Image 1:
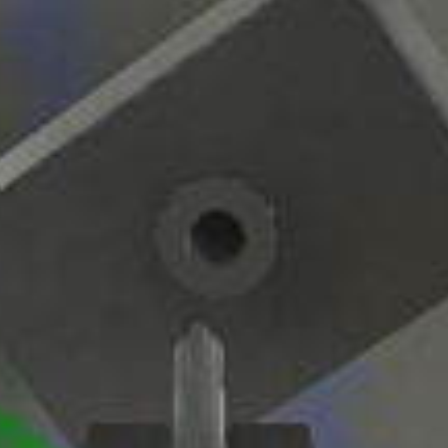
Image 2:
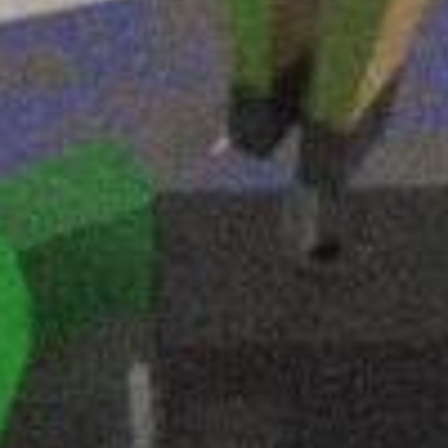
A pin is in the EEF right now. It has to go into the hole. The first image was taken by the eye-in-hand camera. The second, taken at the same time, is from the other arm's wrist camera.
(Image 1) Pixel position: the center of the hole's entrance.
(216, 238)
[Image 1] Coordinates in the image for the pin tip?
(199, 324)
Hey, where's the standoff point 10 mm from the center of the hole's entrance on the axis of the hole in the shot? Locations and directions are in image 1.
(208, 258)
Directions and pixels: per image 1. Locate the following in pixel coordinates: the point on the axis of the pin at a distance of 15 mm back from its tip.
(199, 386)
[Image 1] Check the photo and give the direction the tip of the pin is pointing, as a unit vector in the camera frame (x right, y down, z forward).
[0.00, -0.35, 0.94]
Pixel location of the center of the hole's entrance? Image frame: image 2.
(326, 248)
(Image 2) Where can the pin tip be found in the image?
(292, 267)
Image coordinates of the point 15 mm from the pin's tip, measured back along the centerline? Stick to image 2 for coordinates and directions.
(300, 213)
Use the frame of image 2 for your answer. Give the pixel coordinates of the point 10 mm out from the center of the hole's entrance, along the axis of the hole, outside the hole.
(331, 205)
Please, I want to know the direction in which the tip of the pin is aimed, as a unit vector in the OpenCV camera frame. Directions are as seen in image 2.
[-0.02, 0.62, 0.78]
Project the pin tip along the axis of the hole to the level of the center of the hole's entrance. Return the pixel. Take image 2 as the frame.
(291, 276)
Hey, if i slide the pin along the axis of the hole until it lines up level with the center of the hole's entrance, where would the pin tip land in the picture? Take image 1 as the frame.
(201, 319)
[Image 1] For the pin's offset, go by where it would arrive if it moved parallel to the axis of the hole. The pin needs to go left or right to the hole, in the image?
Right
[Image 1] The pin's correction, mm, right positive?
2 mm
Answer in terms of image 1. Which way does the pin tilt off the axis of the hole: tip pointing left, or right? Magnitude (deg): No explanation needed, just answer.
6° left
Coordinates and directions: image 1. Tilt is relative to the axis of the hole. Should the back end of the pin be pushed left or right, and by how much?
Left, 6°
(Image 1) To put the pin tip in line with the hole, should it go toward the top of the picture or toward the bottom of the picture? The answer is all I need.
Up
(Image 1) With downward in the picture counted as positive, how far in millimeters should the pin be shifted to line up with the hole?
-9 mm
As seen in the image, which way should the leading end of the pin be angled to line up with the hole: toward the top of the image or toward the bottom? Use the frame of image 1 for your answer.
bottom
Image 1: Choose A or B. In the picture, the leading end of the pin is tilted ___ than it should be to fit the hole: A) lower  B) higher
B
